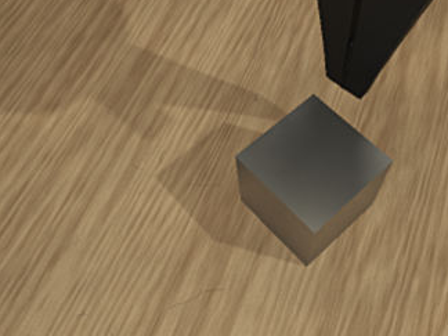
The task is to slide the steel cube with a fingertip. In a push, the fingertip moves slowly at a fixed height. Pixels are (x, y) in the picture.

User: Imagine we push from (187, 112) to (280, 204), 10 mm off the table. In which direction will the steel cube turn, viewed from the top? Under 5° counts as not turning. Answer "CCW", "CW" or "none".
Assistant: CCW
